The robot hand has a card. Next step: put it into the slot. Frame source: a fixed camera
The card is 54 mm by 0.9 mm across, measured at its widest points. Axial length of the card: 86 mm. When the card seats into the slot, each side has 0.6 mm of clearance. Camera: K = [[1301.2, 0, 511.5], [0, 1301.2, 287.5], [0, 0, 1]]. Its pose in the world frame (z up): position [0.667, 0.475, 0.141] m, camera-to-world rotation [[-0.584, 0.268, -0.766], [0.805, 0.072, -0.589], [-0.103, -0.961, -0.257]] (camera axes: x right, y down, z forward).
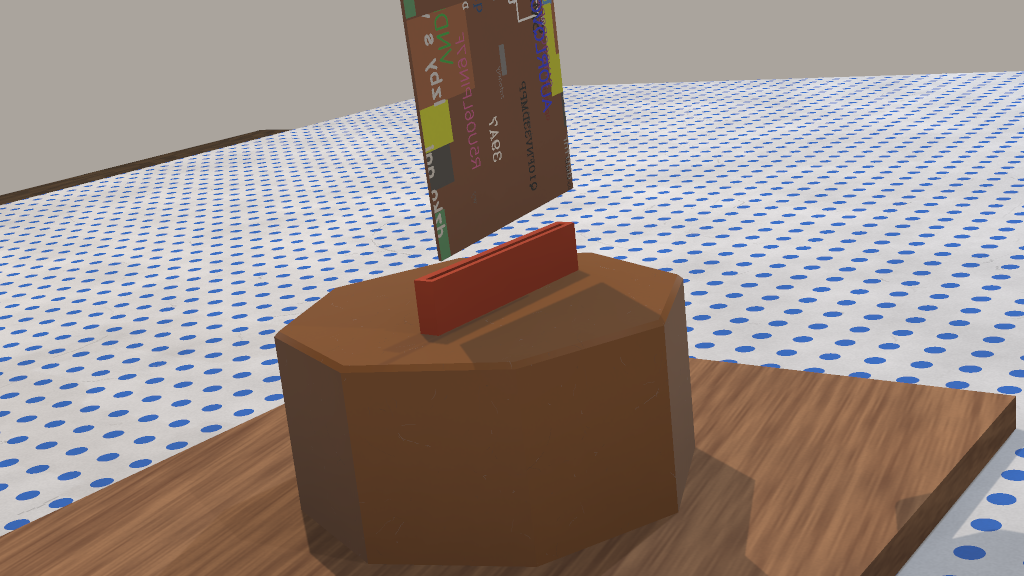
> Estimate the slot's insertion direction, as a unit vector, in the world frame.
[0.00, 0.00, -1.00]
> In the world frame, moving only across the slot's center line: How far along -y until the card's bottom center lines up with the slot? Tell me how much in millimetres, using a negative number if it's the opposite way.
4
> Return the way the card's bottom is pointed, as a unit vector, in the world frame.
[-0.10, -0.05, -0.99]
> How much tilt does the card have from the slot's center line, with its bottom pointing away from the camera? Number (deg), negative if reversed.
6
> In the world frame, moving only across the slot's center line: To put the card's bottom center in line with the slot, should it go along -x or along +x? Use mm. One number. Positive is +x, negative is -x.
0
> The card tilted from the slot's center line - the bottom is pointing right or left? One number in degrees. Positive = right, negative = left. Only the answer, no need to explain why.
1
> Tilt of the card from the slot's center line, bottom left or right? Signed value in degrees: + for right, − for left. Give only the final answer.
1
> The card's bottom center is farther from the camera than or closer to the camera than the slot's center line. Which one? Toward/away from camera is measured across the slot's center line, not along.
closer
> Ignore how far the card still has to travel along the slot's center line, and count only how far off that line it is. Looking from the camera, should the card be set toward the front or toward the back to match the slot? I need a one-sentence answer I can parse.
It should be set toward the back.
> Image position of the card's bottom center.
[510, 222]
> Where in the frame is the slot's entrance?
[499, 249]
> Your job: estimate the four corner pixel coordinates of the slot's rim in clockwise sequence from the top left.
[424, 278], [558, 223], [564, 223], [431, 278]
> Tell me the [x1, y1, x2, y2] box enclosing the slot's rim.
[424, 223, 564, 278]
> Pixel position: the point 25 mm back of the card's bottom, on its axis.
[497, 121]
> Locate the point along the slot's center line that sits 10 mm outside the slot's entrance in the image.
[494, 209]
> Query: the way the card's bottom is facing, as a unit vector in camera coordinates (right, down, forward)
[0.12, 0.92, 0.36]
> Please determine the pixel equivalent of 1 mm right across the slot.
4.1
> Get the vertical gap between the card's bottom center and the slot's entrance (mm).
7
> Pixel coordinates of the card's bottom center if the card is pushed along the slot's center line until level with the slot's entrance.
[513, 250]
